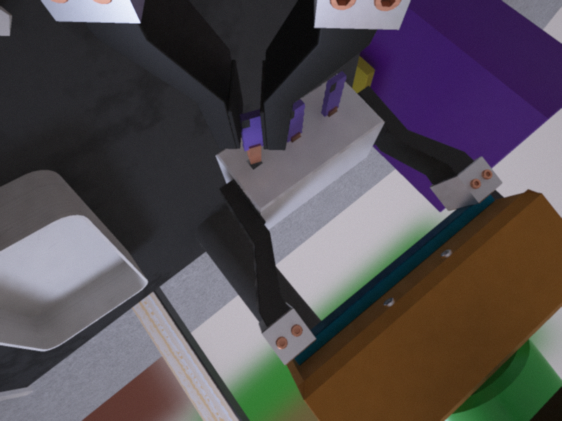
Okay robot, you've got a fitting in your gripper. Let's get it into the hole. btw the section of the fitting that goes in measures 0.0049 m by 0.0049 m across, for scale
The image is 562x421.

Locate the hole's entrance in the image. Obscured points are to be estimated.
(254, 162)

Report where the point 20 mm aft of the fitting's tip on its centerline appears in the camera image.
(253, 137)

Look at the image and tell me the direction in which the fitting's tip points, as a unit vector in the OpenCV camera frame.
[-0.05, 0.28, 0.96]

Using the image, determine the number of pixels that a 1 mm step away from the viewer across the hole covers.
2.0

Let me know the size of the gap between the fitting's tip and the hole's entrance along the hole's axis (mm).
4.1

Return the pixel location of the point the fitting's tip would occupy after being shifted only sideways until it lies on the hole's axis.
(253, 158)

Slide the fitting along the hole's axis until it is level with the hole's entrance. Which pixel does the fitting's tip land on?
(255, 162)

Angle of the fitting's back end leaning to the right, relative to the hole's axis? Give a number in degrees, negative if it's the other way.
2

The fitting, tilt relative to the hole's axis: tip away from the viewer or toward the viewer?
Away

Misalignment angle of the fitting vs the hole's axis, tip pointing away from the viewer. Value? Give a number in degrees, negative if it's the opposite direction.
2

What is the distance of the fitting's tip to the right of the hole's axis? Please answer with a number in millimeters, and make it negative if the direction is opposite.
0.2

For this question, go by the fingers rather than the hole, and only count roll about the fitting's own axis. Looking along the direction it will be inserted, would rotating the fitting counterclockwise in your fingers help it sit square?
No

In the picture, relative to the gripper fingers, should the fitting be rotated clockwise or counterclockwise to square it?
It should be rotated clockwise.

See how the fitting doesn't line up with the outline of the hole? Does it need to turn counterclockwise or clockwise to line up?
counterclockwise

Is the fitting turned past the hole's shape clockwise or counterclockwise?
clockwise

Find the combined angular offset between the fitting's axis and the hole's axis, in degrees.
3
